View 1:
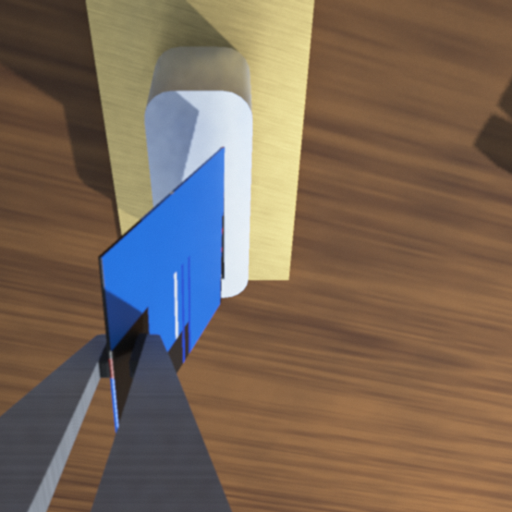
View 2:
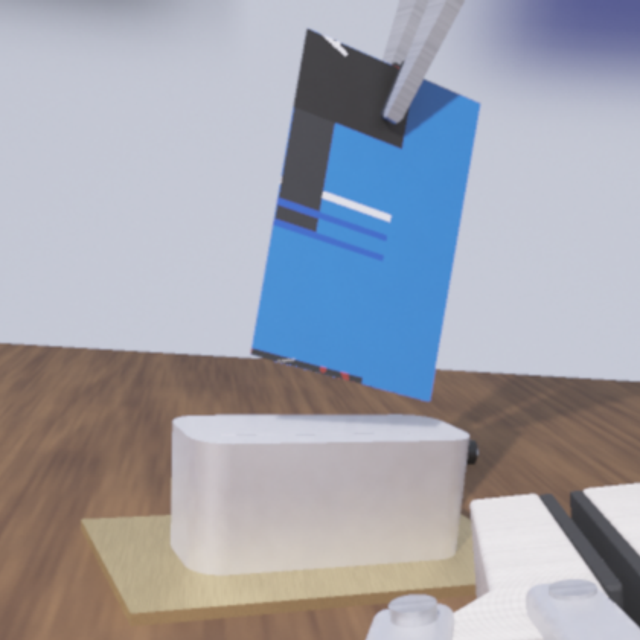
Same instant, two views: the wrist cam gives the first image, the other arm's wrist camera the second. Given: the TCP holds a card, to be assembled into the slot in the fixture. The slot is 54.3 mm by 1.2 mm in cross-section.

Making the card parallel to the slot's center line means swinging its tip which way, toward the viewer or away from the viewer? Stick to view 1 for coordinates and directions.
toward
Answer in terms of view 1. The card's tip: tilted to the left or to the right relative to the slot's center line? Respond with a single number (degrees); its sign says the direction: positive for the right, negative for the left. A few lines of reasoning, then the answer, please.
Tip at (221, 229)
50 mm back along its center line: (168, 297)
If it were straight, that would be at (219, 335)
The difference has a component of 50.7 px to the left
At about 3.7 px/mm, that's 50.7 / 3.7 = 13.7 mm
Its tail end leans asin(13.7 / 50) = 16° that way, so its tip points to the right
Answer: 16
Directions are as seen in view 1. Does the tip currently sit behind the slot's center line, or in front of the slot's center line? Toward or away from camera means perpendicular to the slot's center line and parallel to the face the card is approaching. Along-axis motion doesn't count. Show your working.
View 1: tip at (221, 229), slot at (222, 219)
View 2: tip at (343, 379), slot at (319, 433)
Let g be the gap along the axis, d the offset away from view 1's camera, and s the offset to the right in view 1
s ≈ -0.1 mm
In view 1 it looks 3.3 mm out along the axis: 0.56 g + 0.83 d = 3.3
In view 2 it looks 15.0 mm out along the axis: 0.98 g - 0.07 d - 0.2 s = 15.0
Solving: g = 14.9 mm, d = -6.0 mm
Answer: in front
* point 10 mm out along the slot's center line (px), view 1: (221, 236)
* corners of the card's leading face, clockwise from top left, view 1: (222, 150), (225, 151), (221, 298), (219, 297)
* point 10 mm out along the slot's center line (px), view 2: (321, 397)
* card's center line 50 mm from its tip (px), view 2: (375, 197)
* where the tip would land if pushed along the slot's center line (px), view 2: (339, 433)
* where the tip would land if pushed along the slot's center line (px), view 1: (222, 204)
